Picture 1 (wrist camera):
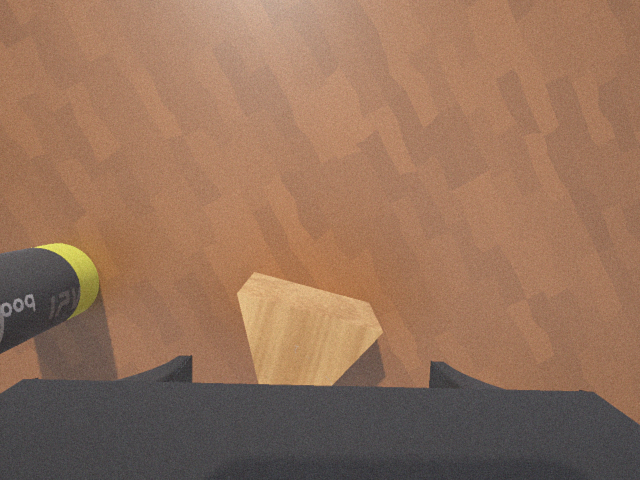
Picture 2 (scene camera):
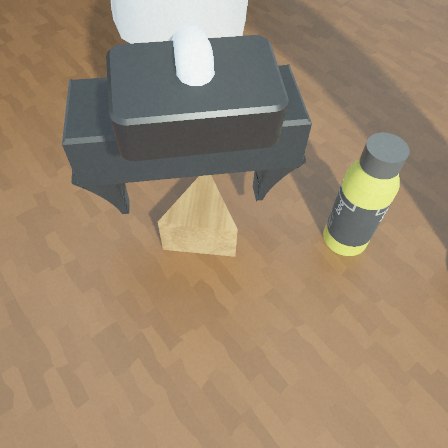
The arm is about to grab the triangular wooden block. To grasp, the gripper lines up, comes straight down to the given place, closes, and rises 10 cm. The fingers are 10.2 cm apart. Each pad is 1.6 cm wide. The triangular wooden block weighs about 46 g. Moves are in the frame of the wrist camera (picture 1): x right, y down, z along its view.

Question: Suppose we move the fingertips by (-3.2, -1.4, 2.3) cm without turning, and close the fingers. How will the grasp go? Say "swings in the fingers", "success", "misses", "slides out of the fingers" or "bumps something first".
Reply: bumps something first

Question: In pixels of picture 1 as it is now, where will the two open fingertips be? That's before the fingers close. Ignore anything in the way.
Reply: (143, 327) and (350, 332)

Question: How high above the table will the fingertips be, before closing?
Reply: 1.0 cm
